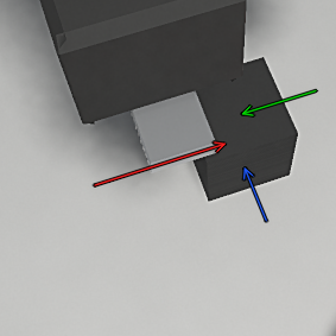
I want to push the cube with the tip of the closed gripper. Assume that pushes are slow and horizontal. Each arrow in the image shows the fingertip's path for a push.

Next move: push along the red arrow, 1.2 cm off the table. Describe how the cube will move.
It slides along with almost no turn.
